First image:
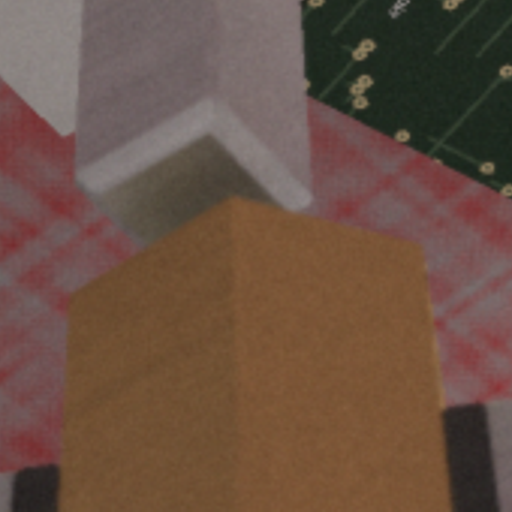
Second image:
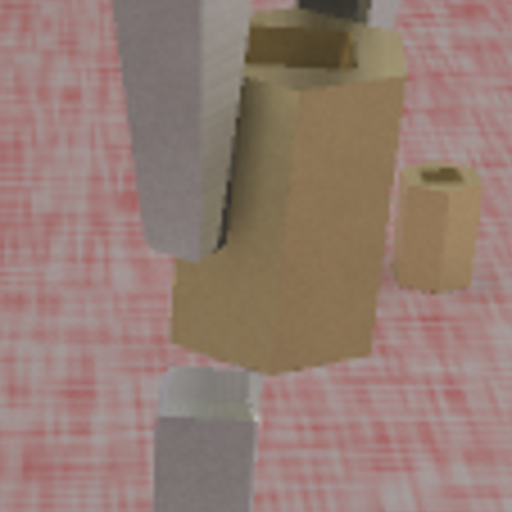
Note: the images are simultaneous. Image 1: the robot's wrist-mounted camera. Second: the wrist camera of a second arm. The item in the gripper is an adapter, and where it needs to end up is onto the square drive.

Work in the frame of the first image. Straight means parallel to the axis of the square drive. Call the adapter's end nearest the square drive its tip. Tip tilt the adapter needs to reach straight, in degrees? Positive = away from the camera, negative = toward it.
+2°
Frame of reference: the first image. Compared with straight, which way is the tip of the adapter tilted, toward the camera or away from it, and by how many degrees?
Toward the camera, 2°
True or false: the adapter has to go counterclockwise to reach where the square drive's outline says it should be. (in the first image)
False.
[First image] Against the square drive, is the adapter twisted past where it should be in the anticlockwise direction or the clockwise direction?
anticlockwise
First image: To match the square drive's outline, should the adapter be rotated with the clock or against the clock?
with
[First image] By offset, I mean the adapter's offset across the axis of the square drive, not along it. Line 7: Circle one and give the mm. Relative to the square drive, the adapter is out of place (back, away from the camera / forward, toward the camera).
Back, away from the camera, 4 mm
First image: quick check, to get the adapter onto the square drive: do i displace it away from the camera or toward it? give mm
toward the camera, 4 mm
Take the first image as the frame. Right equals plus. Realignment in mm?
-3 mm
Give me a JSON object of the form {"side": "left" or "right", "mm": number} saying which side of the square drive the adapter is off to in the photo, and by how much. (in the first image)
{"side": "right", "mm": 3}
